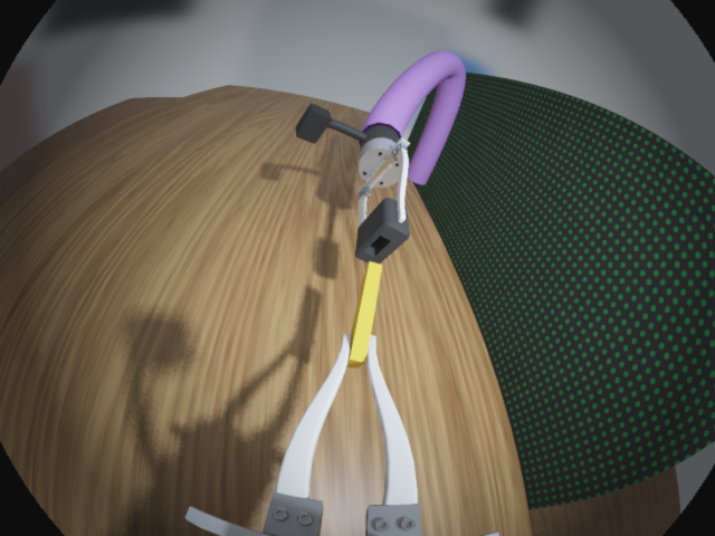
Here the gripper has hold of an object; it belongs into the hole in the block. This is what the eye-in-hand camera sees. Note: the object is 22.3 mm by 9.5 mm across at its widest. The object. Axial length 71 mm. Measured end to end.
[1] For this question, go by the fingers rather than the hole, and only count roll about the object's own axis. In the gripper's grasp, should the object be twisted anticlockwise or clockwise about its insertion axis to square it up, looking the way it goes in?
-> Anticlockwise
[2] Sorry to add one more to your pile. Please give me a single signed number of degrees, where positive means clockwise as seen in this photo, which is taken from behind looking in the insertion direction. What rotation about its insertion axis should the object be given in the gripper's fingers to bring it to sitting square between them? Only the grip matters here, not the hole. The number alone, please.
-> -11
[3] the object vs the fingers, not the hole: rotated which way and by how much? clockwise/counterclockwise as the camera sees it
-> clockwise, 11°
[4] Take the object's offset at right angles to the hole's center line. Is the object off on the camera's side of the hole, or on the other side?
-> the camera's side
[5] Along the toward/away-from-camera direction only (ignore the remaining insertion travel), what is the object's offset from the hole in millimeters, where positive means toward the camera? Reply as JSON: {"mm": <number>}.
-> {"mm": 3.6}
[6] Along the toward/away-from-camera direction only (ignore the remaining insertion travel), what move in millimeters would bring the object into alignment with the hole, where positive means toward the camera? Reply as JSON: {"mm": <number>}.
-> {"mm": -3.6}
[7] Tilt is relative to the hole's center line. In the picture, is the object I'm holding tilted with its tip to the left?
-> No
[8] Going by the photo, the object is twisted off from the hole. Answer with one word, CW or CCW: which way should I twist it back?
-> CW
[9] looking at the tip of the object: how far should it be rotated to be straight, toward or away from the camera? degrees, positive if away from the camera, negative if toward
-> +3°
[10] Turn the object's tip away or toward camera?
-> away
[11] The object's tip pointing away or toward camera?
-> toward
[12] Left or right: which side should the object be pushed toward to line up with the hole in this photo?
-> right
